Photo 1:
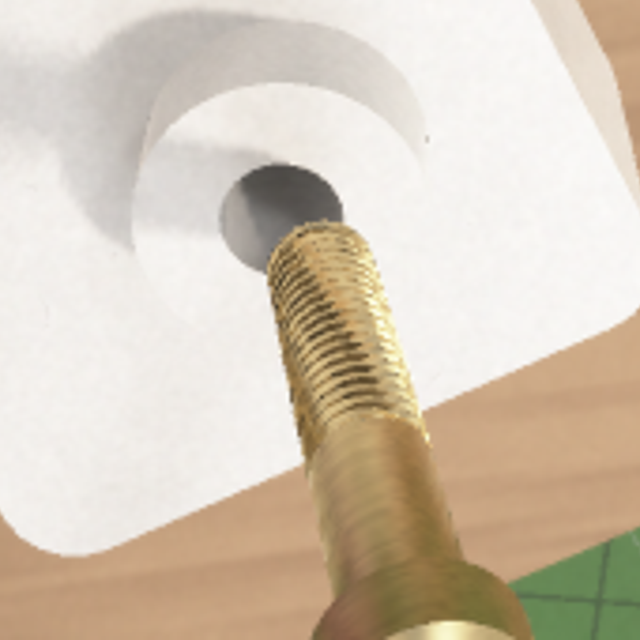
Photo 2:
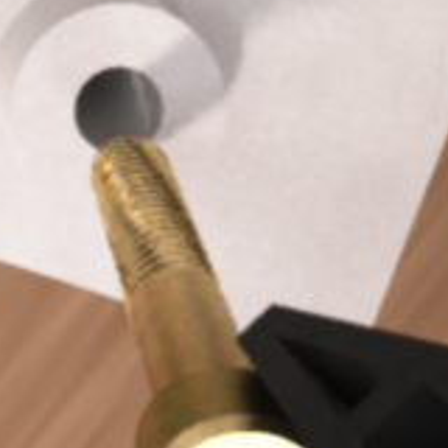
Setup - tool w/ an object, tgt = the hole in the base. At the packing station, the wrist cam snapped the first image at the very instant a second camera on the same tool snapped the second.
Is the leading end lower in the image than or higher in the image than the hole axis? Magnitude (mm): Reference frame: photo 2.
lower, 3.2 mm

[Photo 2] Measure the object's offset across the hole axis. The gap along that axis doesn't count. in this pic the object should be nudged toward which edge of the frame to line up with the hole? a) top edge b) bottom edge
a

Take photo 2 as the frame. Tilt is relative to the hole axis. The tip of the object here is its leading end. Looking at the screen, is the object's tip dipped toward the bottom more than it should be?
No

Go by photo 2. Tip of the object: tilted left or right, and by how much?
Right by 6°

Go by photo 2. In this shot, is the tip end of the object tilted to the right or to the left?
It's tilted to the right.

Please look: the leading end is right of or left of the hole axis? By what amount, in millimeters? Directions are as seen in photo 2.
left, 1.3 mm
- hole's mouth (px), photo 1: [281, 220]
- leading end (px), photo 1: [320, 267]
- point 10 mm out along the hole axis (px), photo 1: [275, 293]
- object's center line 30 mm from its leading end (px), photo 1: [389, 542]
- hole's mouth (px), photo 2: [118, 110]
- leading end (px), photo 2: [129, 171]
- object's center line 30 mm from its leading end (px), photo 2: [196, 362]
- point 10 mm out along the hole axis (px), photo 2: [147, 144]
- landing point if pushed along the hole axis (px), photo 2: [105, 140]
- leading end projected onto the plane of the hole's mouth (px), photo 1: [323, 204]

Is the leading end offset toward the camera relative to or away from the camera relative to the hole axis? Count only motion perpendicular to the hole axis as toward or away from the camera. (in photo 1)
toward

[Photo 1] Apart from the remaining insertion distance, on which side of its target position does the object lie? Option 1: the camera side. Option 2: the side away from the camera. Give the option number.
1
